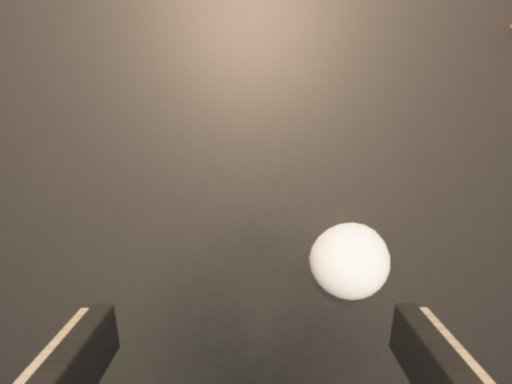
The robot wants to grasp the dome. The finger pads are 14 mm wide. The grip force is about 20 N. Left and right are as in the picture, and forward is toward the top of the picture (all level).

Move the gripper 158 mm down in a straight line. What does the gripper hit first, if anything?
Nothing
